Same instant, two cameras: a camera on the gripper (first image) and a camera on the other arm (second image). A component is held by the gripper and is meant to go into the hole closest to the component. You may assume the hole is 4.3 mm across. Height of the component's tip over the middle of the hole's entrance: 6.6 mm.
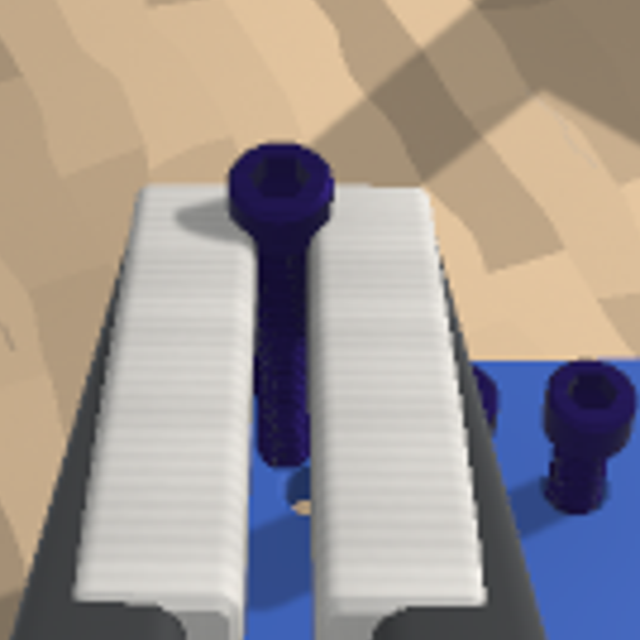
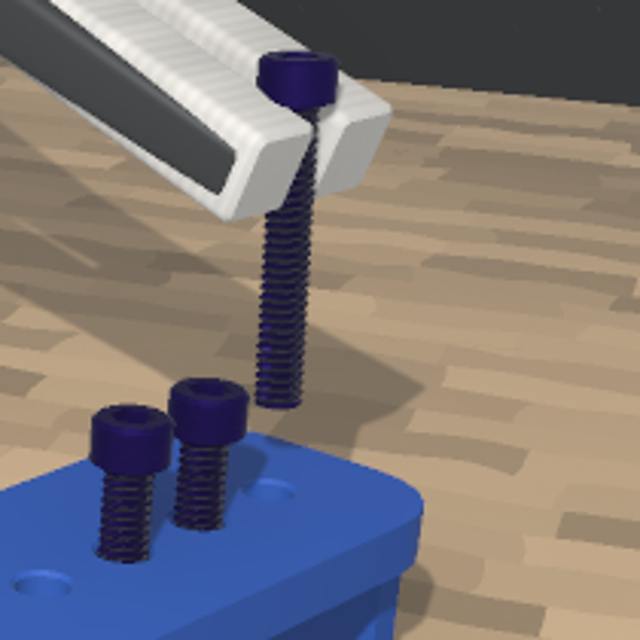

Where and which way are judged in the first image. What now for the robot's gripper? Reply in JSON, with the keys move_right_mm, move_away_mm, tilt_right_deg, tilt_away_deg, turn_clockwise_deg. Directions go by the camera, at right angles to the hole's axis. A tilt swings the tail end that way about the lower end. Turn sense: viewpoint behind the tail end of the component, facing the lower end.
{"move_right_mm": 2.0, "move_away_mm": 1.4, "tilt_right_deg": 1, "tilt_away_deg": 3, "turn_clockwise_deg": 0}
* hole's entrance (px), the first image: [313, 487]
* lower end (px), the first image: [284, 447]
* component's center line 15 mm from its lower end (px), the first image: [282, 314]
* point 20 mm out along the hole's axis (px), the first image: [318, 303]
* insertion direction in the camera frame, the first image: [0.00, 0.72, 0.70]
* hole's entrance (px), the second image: [268, 489]
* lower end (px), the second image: [277, 403]
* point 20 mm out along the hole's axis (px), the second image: [292, 253]
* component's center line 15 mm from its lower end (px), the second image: [288, 222]
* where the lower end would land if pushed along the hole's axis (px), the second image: [269, 478]
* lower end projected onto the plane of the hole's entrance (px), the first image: [284, 503]

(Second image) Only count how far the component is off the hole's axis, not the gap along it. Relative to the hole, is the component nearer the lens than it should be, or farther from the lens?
Farther

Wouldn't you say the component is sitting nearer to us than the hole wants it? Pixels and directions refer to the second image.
No

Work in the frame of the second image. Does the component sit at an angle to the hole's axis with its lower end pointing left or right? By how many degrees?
2° right

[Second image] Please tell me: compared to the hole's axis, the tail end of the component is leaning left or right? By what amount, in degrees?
2° left
